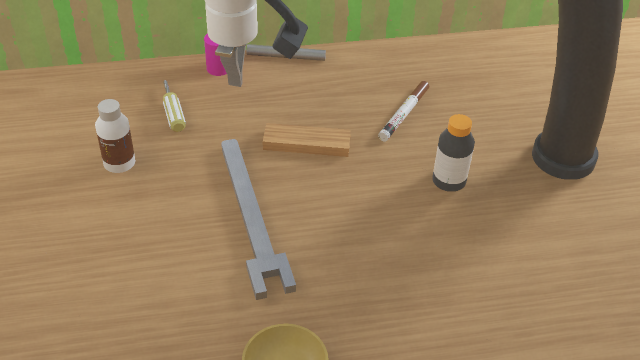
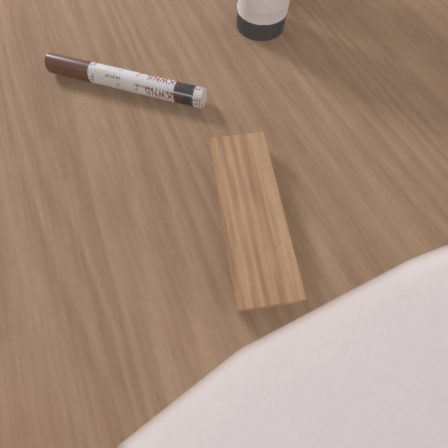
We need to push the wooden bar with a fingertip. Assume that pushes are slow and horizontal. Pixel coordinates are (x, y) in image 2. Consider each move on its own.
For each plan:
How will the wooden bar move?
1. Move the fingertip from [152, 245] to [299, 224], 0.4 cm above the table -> It slides, and turns counterclockwise by about 40° (seen from above).
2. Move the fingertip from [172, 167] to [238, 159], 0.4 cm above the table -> It slides, and turns clockwise by about 20° (seen from above).
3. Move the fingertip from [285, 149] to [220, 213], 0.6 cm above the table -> It slides, and turns counterclockwise by about 35° (seen from above).
